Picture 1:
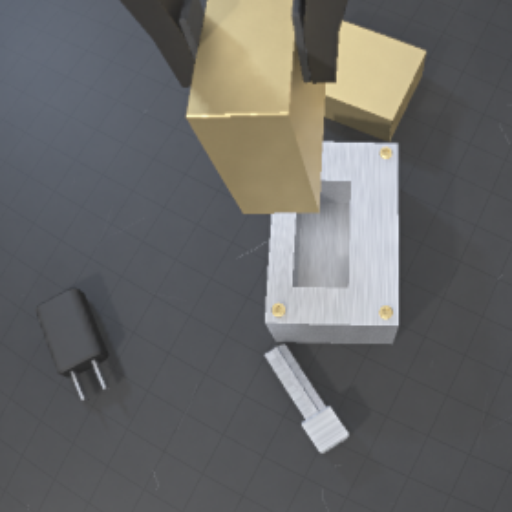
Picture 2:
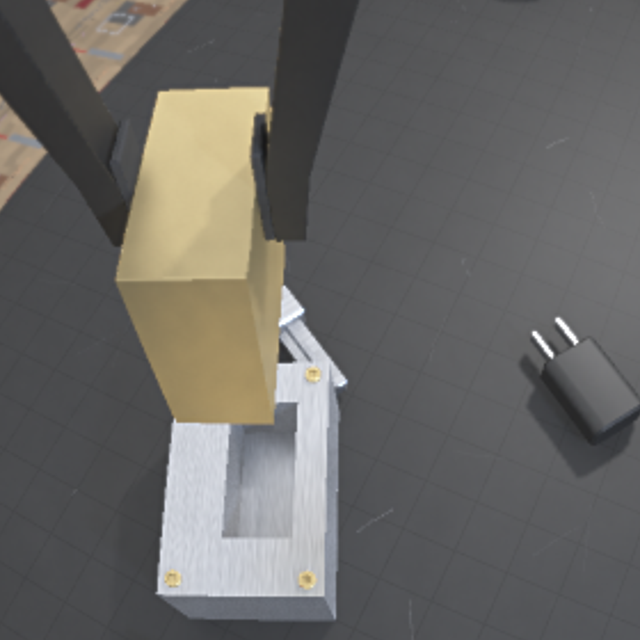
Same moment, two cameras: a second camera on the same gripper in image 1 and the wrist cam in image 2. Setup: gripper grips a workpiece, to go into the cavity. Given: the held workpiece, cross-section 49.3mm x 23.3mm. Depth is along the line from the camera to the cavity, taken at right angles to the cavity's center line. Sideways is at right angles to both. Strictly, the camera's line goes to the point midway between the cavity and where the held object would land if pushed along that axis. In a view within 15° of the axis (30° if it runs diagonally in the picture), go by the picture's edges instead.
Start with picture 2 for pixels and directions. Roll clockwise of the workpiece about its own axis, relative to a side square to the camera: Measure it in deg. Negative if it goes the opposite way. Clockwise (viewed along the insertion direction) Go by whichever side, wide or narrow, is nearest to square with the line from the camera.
+16
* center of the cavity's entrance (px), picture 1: (322, 232)
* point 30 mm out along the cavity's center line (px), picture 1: (319, 205)
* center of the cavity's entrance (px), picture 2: (260, 468)
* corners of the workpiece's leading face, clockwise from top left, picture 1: (257, 76), (326, 74), (319, 213), (243, 213)
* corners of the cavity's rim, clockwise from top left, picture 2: (231, 403), (297, 402), (292, 538), (221, 538)
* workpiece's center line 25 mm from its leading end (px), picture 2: (219, 275)
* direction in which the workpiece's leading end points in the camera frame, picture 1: [0.02, 0.37, 0.93]

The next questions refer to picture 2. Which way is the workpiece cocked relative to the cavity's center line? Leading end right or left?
left

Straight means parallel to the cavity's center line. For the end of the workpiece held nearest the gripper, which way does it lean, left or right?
right
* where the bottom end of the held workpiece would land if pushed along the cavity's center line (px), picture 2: (284, 462)
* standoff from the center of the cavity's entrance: 86.4 mm
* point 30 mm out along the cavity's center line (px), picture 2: (243, 433)
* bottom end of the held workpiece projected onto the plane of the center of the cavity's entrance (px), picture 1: (303, 236)
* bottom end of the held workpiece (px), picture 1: (286, 140)
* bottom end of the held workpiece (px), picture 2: (233, 334)
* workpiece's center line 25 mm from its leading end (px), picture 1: (272, 98)
